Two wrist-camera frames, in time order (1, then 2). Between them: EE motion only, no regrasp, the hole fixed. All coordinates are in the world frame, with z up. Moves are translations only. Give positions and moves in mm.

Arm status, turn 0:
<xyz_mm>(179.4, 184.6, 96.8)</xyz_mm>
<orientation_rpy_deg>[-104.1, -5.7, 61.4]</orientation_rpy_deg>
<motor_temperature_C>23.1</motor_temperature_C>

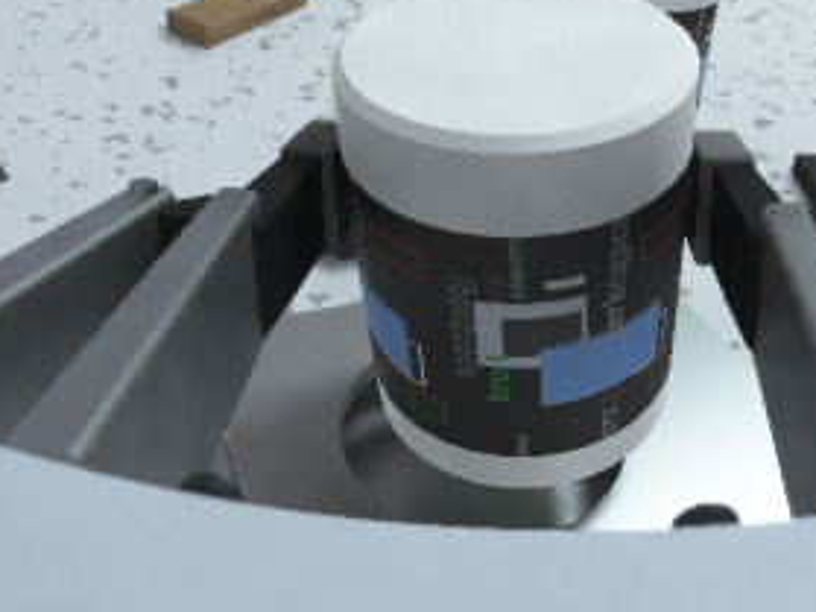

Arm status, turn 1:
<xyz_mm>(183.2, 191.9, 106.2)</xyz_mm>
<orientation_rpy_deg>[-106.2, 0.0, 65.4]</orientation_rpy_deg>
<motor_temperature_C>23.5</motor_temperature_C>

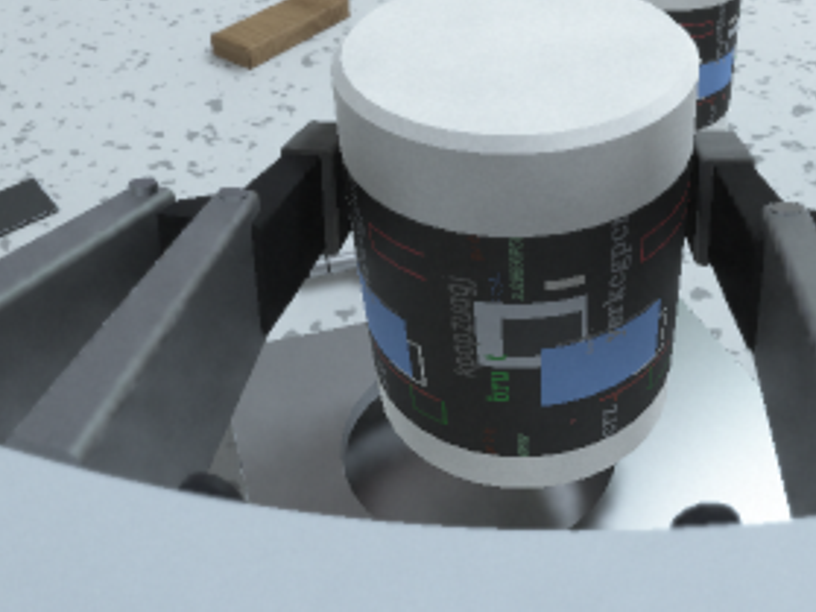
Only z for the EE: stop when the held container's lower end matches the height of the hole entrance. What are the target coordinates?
(183.2, 191.9, 82.1)

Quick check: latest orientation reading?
[-106.2, 0.0, 65.4]

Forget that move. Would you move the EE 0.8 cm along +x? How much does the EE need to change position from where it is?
(8.0, 0.0, 0.0)

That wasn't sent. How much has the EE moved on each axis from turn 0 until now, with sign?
(3.8, 7.3, 9.4)

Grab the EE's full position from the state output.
(183.2, 191.9, 106.2)
